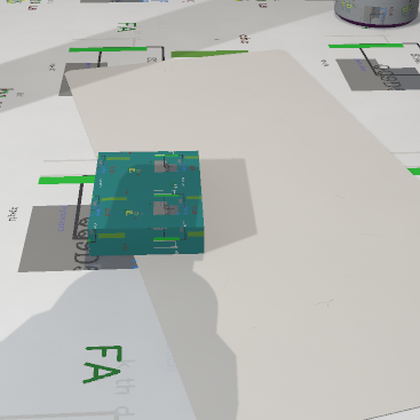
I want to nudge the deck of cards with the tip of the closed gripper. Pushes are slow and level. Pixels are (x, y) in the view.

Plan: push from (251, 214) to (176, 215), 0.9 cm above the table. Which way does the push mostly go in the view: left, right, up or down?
left

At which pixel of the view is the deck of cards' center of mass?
(147, 199)

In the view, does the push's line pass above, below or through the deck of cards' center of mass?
Below it

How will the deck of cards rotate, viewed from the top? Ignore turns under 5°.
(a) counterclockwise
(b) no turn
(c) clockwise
c
